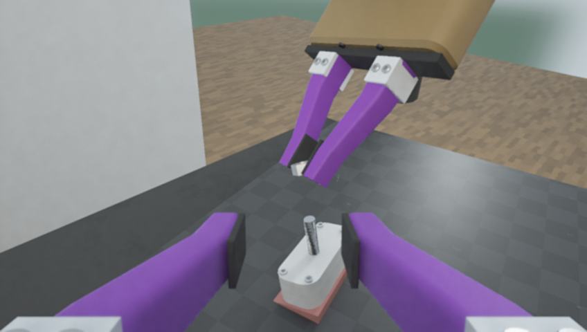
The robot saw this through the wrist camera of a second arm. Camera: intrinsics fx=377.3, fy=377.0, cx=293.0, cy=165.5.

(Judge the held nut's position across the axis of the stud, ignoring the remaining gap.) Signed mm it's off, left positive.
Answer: -1.2 mm
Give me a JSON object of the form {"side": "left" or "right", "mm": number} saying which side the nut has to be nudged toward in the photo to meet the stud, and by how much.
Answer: {"side": "left", "mm": 1.2}
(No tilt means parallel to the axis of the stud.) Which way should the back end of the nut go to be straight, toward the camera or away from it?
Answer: Toward the camera, by 17.9°.
